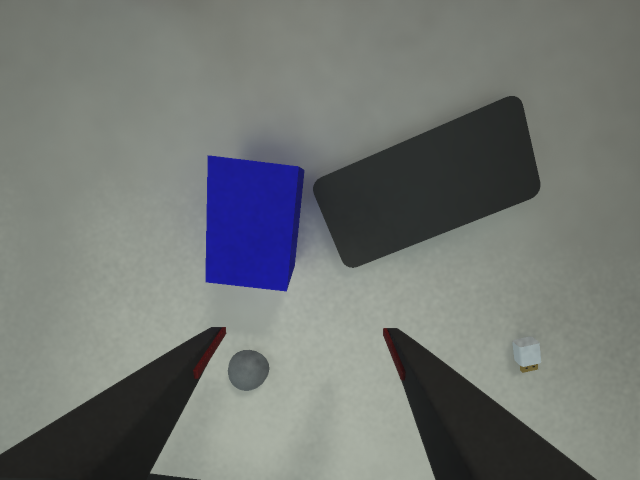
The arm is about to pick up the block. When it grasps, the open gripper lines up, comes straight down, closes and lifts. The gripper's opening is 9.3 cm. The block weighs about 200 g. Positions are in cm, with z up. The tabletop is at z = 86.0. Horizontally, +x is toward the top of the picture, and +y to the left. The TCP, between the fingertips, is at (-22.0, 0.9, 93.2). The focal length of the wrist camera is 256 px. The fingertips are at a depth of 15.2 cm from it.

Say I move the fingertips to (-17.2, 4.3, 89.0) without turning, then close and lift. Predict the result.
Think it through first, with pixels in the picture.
Open fingertips: (195, 235) and (325, 235)
Their height above the table: 3.0 cm
Way in: clear.
The fingers overlap it by 2.2 cm from their tips.
Width at the pads: 5.3 cm
Once gripped, the pads press on it about 5° from head-on.
Weight: about 200 g
Center of mass: (259, 221), 1.0 cm horizontally from the middle of where it's gripped
The pads can hold that.
Answer: It's held firmly, and lifts cleanly.

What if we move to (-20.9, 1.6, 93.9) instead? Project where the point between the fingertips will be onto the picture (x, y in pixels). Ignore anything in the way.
(291, 318)

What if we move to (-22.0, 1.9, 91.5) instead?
(291, 315)

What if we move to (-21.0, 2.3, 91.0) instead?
(285, 298)

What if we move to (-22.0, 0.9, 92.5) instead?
(305, 323)

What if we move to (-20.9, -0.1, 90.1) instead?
(321, 291)

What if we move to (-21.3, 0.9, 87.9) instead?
(308, 284)

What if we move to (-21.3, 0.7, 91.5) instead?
(309, 305)
